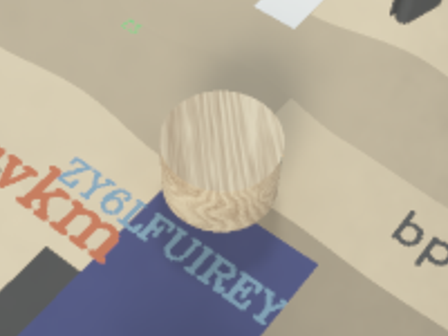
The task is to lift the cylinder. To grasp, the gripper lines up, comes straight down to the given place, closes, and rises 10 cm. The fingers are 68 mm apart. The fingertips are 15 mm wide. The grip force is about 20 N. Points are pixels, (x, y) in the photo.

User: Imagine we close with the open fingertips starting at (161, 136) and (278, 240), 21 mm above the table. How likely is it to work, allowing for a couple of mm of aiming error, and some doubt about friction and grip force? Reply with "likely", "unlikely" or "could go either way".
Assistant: could go either way
